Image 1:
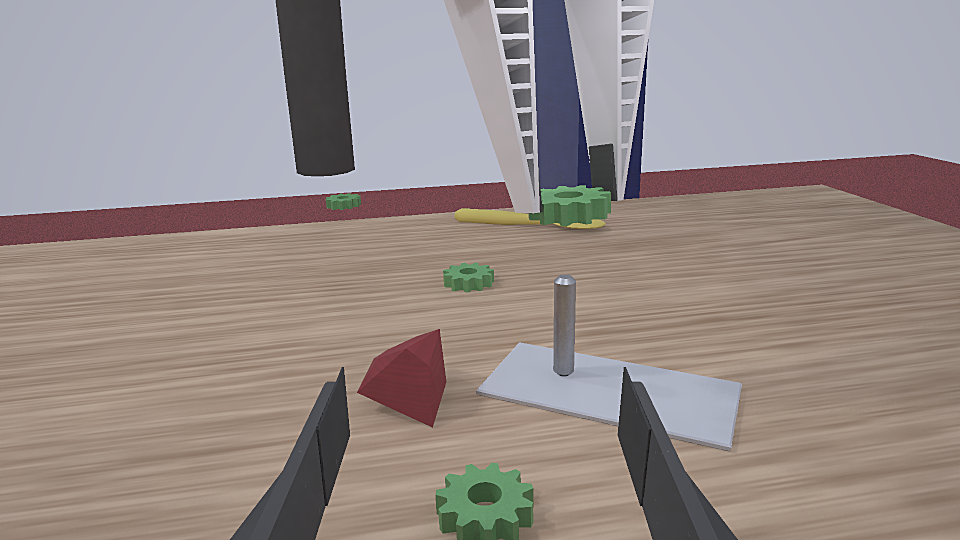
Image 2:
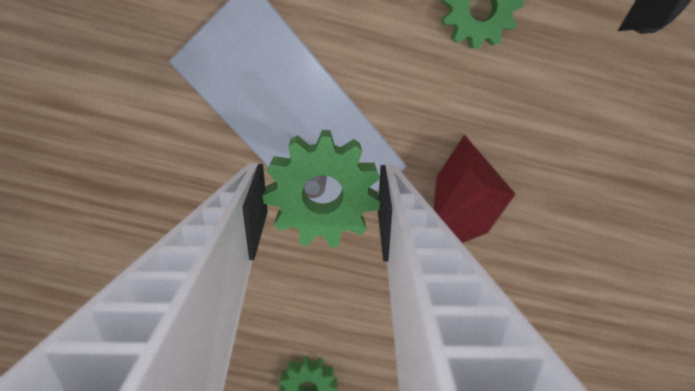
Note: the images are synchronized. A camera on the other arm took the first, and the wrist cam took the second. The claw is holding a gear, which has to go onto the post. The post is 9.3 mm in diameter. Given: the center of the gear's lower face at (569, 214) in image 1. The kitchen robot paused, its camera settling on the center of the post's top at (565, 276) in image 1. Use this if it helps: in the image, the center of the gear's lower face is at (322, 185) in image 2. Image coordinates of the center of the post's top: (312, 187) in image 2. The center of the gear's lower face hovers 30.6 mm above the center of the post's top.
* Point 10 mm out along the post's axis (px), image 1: (565, 254)
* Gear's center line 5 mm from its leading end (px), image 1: (568, 202)
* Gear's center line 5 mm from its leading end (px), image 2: (322, 191)
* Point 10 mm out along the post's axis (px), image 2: (310, 197)
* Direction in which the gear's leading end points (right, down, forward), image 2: [-0.03, -0.36, 0.93]
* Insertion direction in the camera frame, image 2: [0.01, -0.33, 0.94]
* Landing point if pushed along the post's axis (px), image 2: (326, 158)
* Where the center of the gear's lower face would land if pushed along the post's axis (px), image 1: (567, 287)

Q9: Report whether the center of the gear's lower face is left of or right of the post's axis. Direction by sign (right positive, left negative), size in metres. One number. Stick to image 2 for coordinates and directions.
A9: 0.003

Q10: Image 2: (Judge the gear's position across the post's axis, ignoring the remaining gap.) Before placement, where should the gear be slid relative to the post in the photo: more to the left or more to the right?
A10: It should be slid more to the left.

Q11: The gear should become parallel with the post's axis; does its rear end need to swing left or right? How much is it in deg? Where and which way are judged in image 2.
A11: Left, 3°

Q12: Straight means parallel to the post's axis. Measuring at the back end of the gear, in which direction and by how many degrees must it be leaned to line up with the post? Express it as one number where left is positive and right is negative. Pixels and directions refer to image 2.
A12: +3°

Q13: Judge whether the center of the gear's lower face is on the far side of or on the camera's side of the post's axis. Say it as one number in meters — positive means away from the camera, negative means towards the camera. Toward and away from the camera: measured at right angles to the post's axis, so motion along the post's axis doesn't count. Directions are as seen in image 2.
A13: -0.012

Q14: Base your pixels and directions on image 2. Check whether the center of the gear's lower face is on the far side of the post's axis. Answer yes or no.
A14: No

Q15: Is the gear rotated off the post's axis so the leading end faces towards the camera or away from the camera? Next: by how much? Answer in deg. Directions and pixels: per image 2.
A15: Towards, 1°

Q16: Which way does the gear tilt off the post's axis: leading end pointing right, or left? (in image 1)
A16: Right

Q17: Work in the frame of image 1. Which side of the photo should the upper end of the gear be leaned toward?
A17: The right.

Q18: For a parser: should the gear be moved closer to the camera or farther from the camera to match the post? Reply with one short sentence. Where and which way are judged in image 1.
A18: It should be moved farther from the camera.

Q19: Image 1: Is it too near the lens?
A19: Yes
